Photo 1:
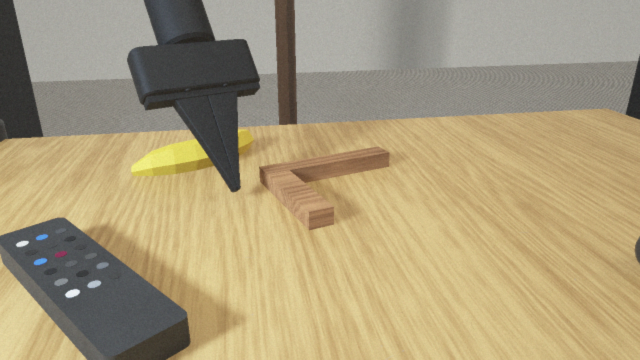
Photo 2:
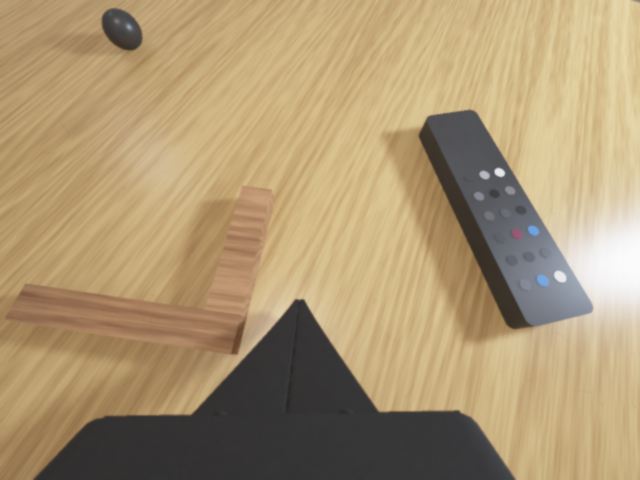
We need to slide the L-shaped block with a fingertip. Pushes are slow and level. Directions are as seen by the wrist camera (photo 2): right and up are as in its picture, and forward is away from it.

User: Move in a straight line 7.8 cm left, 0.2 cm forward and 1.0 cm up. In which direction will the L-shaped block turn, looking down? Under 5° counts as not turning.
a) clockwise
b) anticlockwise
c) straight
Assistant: c

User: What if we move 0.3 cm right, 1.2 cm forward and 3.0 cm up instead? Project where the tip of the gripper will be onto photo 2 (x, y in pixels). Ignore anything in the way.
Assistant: [306, 255]

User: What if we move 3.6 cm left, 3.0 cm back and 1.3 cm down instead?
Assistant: [222, 346]

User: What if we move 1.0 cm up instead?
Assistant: [299, 289]

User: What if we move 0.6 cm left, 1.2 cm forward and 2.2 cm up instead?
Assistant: [291, 268]
